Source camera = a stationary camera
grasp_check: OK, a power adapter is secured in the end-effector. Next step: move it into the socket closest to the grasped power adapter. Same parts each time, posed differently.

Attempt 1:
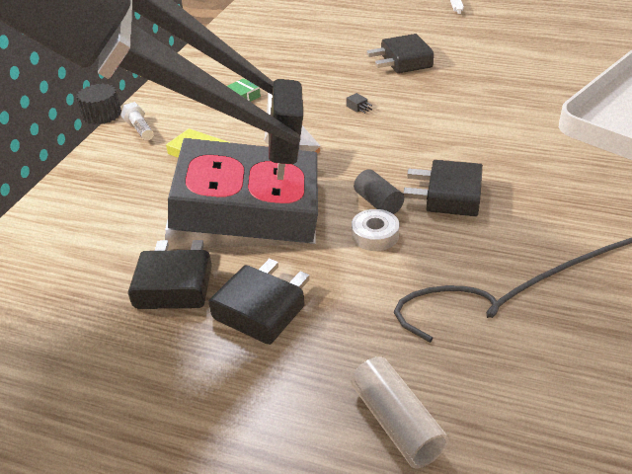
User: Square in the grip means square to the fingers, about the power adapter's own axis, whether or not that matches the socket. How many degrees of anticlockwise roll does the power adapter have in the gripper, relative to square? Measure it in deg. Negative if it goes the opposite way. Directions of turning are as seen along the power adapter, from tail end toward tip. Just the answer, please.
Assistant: -7.6

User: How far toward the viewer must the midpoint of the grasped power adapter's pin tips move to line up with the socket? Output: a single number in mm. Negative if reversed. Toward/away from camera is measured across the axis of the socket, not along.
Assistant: -3

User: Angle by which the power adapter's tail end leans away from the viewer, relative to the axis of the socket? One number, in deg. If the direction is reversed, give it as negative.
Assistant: 1.0

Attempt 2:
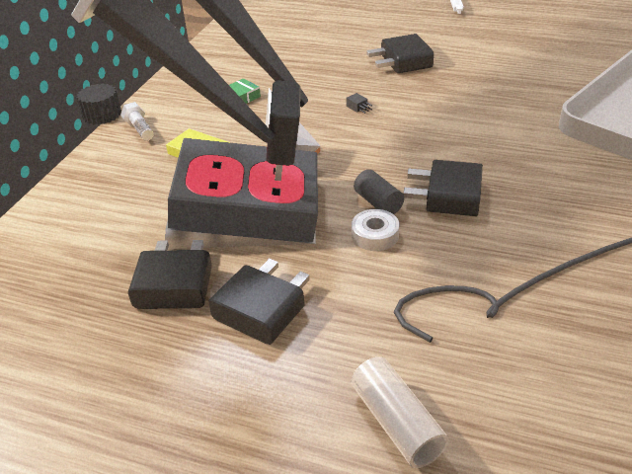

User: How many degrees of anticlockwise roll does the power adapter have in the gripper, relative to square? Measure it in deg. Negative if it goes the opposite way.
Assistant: 23.4

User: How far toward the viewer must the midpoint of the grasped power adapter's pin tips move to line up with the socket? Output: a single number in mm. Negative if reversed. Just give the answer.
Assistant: 0

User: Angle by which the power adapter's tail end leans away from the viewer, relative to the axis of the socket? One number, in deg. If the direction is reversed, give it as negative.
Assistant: 0.2

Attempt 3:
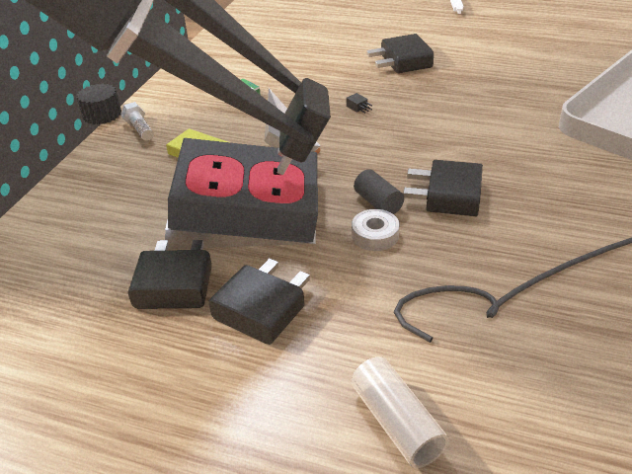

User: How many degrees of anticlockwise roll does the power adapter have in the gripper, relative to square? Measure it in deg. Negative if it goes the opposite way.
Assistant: -0.7

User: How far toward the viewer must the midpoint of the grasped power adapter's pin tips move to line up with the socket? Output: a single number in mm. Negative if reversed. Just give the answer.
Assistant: -3

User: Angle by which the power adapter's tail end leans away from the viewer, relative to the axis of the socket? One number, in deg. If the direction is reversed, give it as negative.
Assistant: 4.8

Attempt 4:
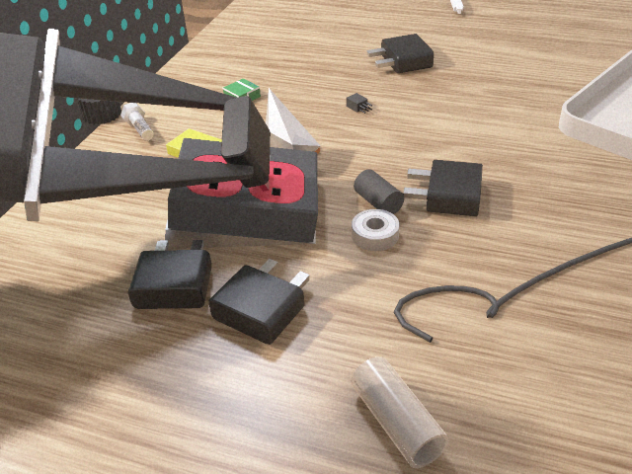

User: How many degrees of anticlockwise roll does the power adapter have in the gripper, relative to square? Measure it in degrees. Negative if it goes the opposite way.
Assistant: -5.1

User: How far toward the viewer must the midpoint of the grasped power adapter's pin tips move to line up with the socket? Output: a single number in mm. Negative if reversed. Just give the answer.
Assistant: 0

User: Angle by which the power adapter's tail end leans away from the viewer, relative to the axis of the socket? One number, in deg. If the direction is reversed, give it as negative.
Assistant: -22.2
